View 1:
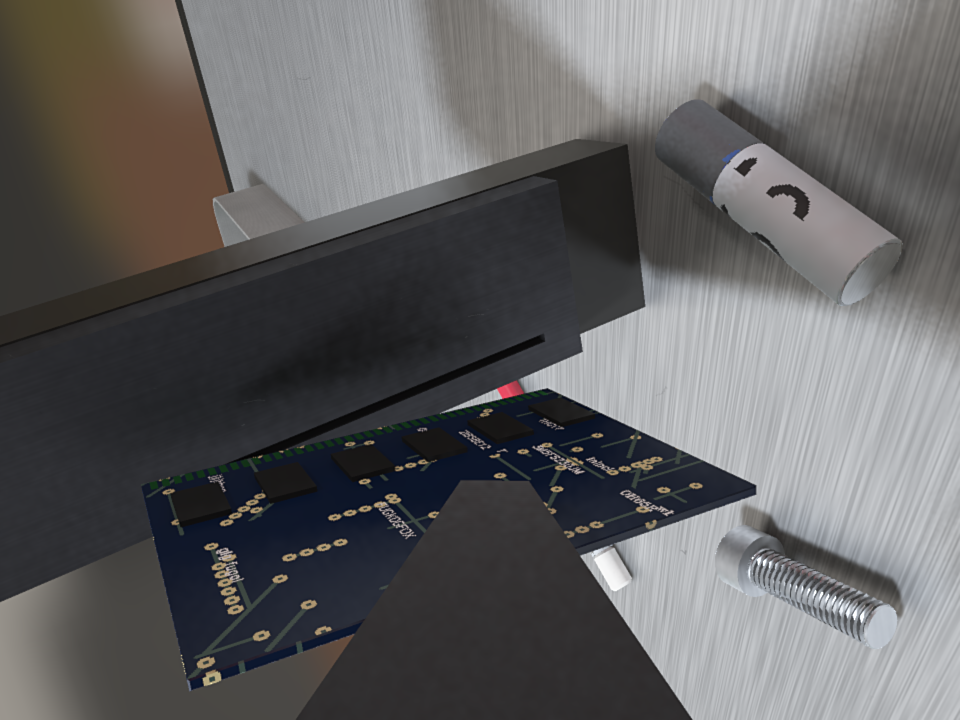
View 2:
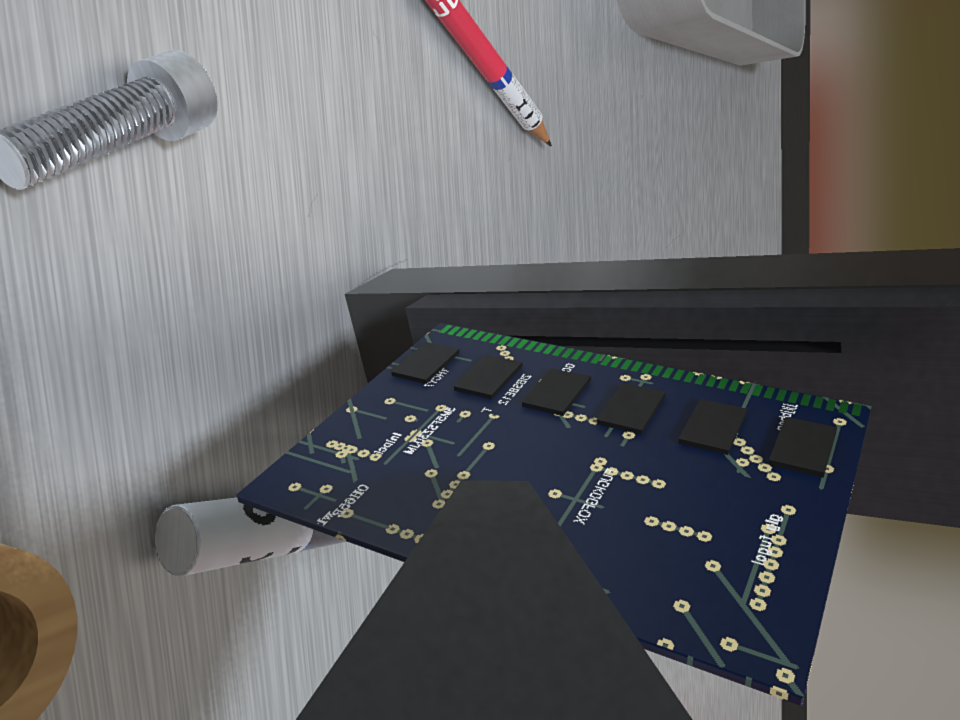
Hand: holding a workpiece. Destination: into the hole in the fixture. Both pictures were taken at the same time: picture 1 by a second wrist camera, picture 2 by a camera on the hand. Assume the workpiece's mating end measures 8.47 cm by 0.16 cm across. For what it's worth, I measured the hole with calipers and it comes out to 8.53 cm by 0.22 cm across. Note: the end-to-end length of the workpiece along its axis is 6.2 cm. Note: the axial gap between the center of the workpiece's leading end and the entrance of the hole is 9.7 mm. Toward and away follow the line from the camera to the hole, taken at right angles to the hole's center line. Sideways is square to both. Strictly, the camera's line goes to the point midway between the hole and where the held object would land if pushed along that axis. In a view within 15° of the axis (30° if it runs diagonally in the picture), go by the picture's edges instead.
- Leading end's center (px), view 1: (366, 434)
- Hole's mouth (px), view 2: (615, 342)
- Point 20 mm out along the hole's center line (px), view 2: (575, 383)
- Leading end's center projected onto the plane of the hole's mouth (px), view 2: (646, 343)
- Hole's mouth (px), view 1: (378, 405)
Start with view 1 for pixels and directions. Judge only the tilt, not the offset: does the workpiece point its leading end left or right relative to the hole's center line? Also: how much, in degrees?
Right, 1 deg
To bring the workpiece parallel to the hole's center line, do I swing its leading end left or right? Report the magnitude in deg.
Left, 1 deg
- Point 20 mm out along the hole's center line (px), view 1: (416, 440)
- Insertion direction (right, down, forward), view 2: [0.50, -0.40, 0.77]
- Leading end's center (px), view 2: (628, 362)
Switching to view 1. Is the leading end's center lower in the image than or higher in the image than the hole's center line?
Lower
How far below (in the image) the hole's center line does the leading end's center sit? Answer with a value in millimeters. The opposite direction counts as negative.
1.4
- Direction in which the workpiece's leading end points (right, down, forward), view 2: [0.48, -0.47, 0.74]
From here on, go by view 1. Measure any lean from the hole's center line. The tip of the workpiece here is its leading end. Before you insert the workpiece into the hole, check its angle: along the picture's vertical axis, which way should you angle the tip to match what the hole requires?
Up
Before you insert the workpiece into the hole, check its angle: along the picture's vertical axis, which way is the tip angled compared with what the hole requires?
Down
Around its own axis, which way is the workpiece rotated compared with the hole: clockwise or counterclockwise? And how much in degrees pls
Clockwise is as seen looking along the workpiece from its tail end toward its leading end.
Clockwise, 10 deg
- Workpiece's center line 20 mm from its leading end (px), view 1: (403, 467)
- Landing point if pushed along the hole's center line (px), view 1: (350, 417)
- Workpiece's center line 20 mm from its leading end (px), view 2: (588, 417)
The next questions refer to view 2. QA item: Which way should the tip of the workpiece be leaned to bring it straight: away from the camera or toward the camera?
The tip should be leaned 3° away from the camera.
